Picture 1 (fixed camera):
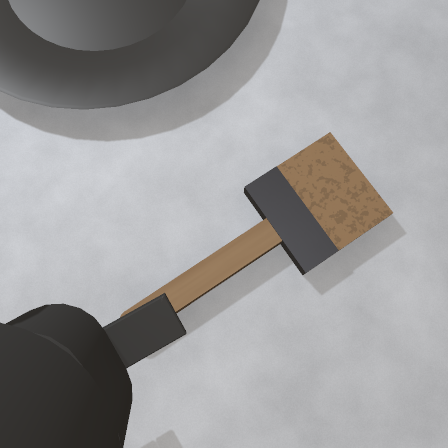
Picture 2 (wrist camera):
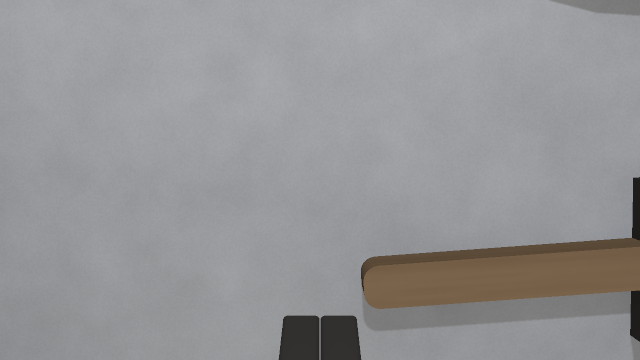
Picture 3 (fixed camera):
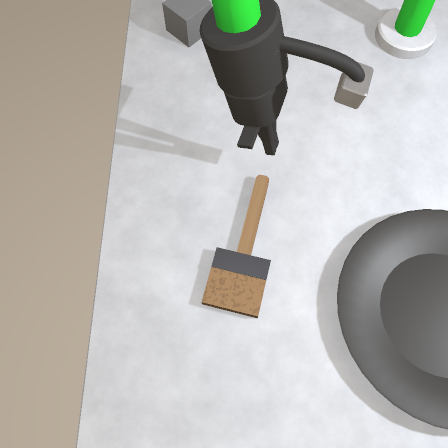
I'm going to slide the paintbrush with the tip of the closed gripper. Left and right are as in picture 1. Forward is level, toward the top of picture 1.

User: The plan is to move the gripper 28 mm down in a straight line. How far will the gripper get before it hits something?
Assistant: All the way
